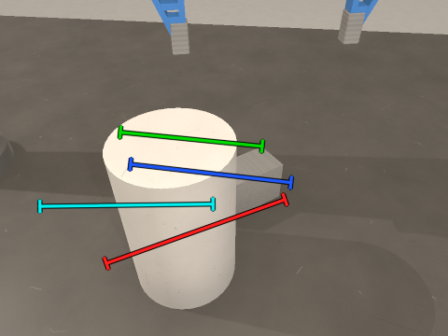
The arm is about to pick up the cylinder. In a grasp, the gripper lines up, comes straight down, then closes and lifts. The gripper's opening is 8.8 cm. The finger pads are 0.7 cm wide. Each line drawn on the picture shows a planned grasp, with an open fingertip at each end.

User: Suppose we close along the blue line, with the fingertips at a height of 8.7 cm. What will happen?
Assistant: A finger hits the cylinder on the way in.
